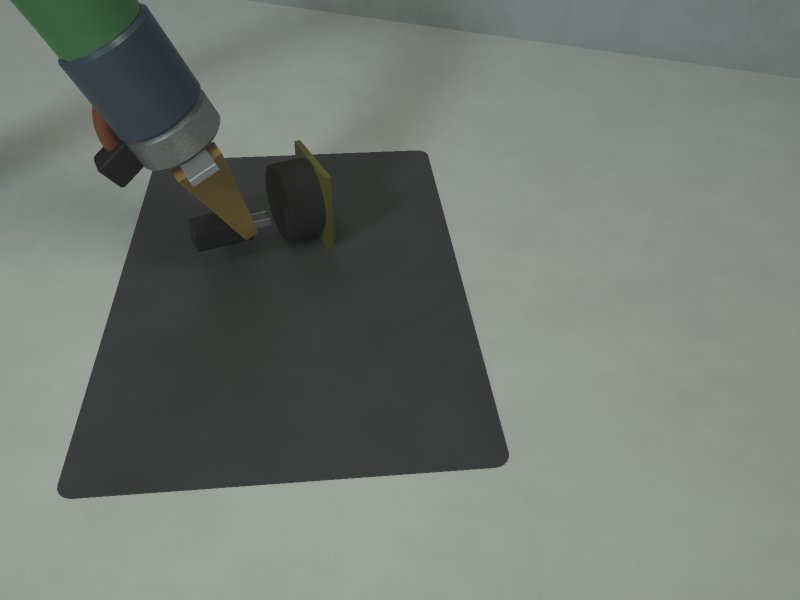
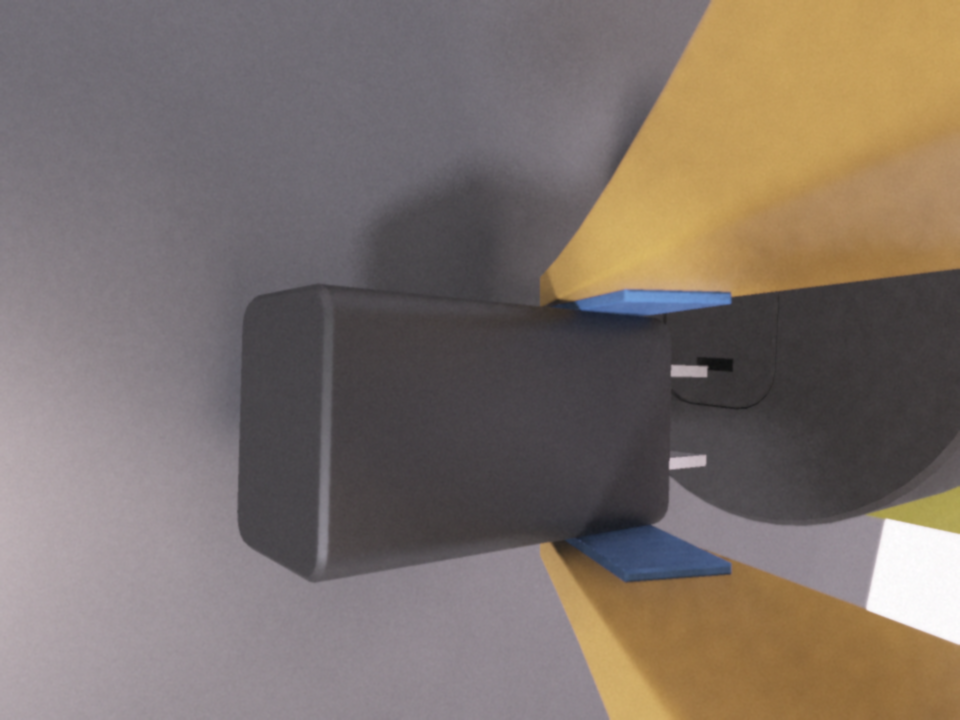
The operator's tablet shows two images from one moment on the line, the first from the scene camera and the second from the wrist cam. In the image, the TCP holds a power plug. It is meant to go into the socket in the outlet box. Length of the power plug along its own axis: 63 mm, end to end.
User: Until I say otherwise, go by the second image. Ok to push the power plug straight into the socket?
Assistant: Not yet. Turn the power plug 3.0 degrees clockwise, as seen from its back end. Shift the power plug 13.8 mm toward the top of the picture and 4.6 mm away from the viewer. Then guide it straight in.
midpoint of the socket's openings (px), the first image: [279, 211]
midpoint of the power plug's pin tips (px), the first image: [268, 218]
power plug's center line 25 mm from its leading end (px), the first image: [239, 224]
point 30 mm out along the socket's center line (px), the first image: [245, 220]
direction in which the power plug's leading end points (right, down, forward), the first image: [0.91, -0.25, 0.33]
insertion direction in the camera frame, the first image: [0.90, -0.27, 0.35]
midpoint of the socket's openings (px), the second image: [716, 325]
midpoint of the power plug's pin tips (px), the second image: [689, 414]
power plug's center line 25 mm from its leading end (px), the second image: [568, 418]
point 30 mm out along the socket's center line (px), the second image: [588, 318]
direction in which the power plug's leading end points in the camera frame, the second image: [0.79, 0.03, 0.61]
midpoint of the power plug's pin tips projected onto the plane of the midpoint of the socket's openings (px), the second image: [742, 410]
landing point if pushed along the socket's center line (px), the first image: [284, 214]
